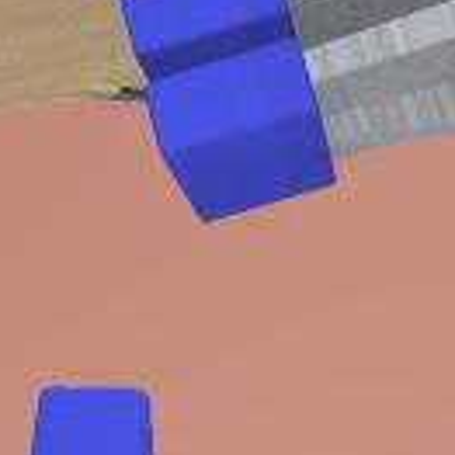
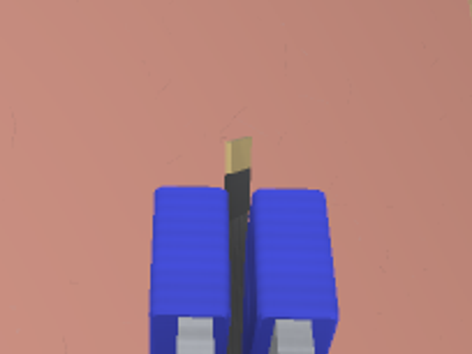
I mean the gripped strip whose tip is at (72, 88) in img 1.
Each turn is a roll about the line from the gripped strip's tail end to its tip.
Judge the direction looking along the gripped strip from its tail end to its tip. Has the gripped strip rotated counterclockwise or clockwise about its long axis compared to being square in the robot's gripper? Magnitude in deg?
25.5 degrees counterclockwise

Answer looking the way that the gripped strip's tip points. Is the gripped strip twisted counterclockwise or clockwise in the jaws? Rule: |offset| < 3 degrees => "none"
counterclockwise

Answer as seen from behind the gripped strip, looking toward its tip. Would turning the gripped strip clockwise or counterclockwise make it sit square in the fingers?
clockwise

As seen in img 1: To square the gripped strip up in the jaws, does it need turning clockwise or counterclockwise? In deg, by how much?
25.5 degrees counterclockwise
